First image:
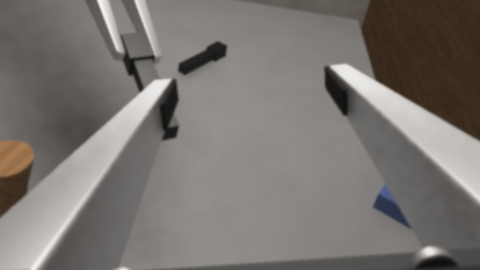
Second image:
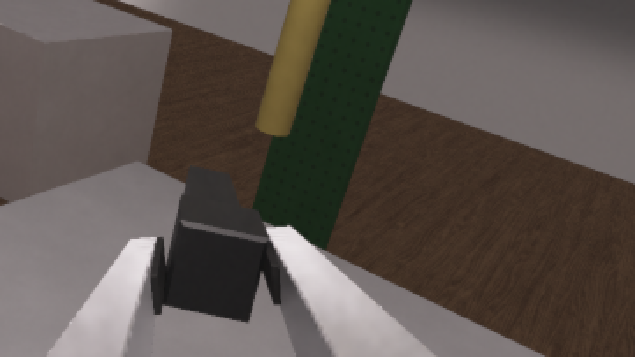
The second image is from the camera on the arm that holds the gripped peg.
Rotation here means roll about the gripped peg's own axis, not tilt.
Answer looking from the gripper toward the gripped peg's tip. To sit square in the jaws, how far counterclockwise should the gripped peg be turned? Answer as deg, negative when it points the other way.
17
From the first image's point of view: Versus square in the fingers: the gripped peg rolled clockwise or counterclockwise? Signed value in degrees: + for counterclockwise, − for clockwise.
17
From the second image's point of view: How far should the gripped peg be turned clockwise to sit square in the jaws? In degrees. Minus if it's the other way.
-17
